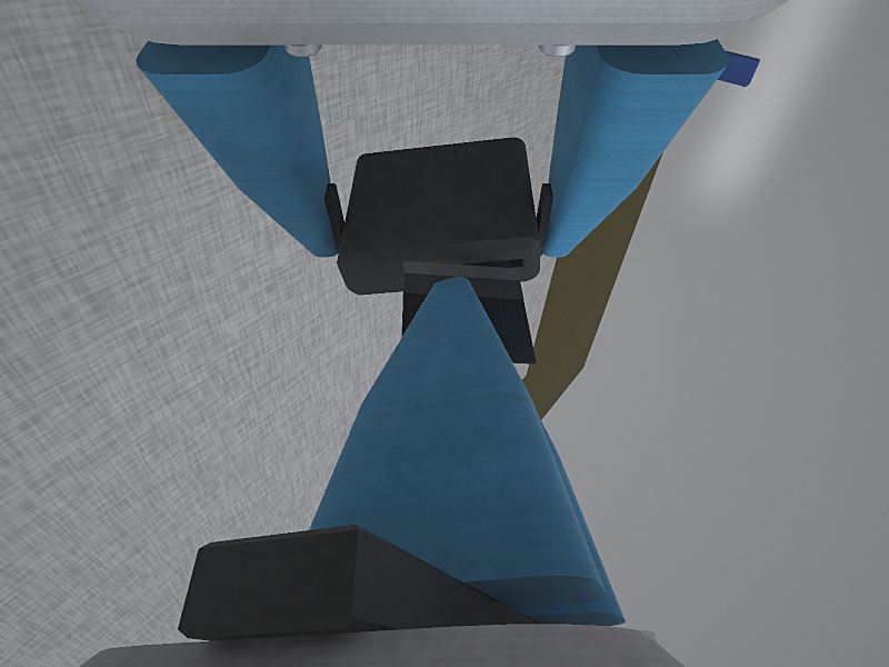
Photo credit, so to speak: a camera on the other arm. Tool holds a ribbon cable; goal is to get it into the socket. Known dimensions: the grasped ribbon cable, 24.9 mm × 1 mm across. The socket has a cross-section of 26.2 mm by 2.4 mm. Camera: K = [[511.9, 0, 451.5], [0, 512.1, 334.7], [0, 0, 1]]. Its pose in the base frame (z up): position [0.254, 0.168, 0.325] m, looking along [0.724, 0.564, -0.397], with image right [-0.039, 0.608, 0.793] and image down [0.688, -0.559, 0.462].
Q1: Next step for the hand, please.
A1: Swing the ribbon cable's rear end 3 degrees to the left and 6 degrees away from the viewer, pivoting on its leading end. Turn it 14 degrees anticlockwise, as seen from its rear end. Move the ribbon cable 0.6 mm to the right and 2.5 mm away from the viewer. Then guide it straight in.
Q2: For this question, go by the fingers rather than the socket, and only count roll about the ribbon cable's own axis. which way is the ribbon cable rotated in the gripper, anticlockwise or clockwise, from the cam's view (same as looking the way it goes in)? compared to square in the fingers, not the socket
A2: clockwise
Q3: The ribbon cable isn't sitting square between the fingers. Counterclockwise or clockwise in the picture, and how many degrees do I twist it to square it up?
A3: Counterclockwise, 27°
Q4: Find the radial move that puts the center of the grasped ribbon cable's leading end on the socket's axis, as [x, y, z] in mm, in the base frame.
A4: [2.4, 0.6, 0.4]
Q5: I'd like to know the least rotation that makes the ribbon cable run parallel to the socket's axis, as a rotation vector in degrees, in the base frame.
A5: [2, 4, 5]
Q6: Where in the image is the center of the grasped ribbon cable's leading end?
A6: [461, 266]
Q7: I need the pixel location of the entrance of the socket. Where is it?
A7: [464, 268]
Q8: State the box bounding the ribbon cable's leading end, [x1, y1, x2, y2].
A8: [404, 260, 517, 272]
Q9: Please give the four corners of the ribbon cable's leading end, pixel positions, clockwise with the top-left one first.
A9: [404, 260], [517, 268], [516, 272], [404, 264]
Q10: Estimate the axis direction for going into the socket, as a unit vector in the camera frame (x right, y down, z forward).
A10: [0.00, -0.80, 0.61]
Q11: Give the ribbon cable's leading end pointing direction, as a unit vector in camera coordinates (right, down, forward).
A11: [-0.04, -0.73, 0.68]
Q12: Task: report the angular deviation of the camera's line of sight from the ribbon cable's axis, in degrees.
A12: 39
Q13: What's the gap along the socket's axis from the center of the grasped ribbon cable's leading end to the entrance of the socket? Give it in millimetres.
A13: 1.8 mm
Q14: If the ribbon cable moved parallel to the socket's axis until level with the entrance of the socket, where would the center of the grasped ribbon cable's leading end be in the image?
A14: [461, 260]
